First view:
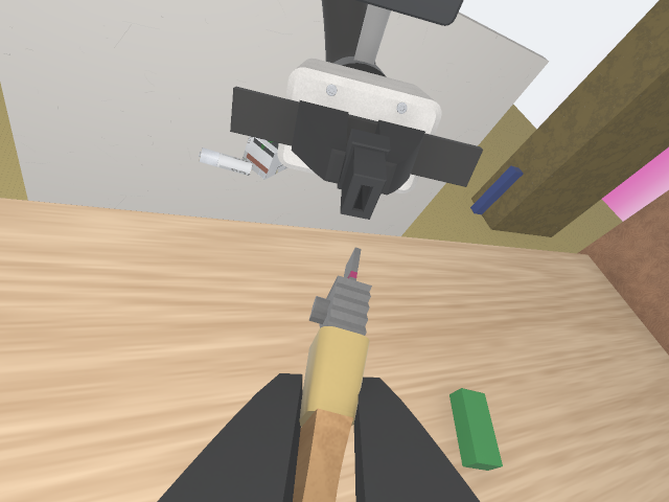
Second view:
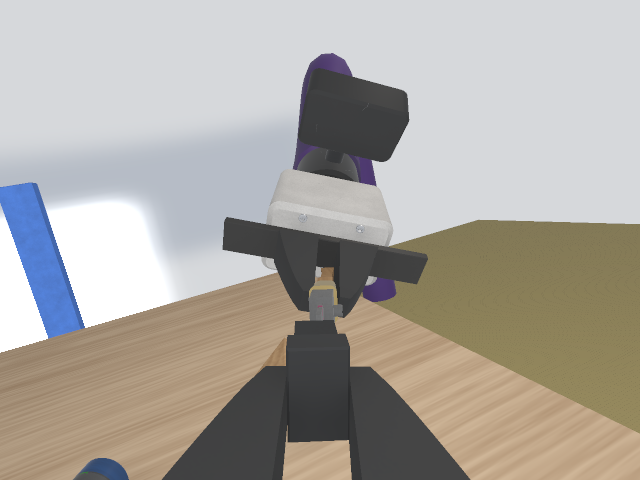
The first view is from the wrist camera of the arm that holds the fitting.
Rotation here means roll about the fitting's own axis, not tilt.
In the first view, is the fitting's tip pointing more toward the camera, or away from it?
away
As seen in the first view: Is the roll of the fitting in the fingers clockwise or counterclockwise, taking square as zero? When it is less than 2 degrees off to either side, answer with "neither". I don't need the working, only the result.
clockwise
